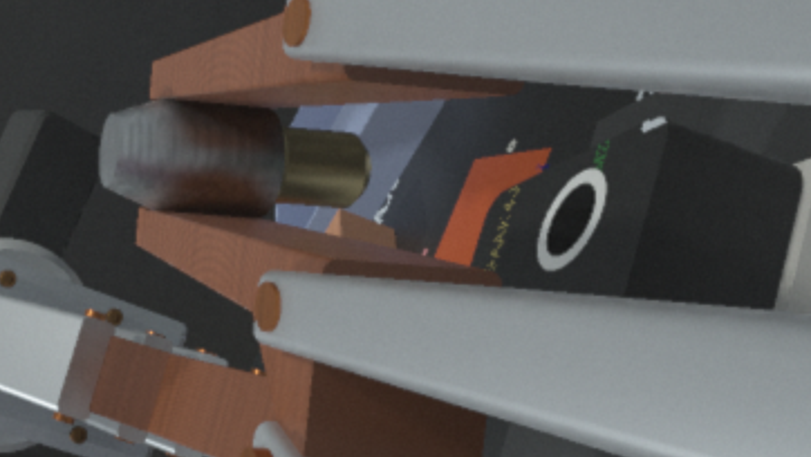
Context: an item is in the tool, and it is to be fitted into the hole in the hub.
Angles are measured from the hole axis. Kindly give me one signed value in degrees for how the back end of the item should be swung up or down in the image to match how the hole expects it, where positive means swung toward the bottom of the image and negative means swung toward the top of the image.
-15°
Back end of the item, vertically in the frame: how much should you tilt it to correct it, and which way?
15°, up
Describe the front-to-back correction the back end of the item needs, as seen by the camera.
Leaning away from the camera
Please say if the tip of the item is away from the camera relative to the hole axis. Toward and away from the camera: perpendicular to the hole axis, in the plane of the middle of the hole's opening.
no
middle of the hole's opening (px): (570, 219)
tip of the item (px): (357, 171)
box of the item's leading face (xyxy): [344, 144, 371, 198]
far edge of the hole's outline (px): (554, 214)
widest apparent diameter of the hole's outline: 82 px
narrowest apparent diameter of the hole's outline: 35 px
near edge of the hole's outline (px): (588, 225)
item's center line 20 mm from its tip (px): (218, 159)
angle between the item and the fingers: 90 degrees
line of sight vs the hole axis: 67 degrees
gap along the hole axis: 28.6 mm
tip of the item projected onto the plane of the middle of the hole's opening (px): (562, 249)
